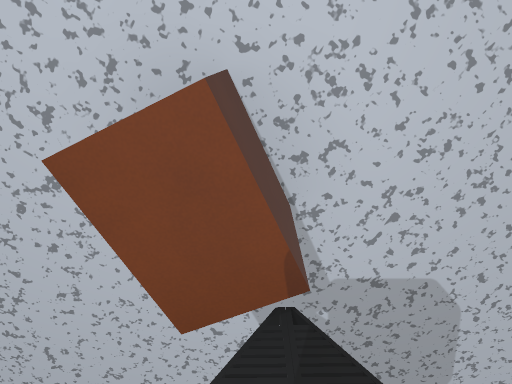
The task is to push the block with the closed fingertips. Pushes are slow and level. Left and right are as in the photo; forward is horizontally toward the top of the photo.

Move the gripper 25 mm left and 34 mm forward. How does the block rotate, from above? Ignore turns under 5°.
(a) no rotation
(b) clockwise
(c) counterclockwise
b

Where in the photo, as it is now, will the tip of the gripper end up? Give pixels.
(216, 244)

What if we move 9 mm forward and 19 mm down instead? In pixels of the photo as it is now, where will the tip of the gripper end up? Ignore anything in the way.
(281, 266)
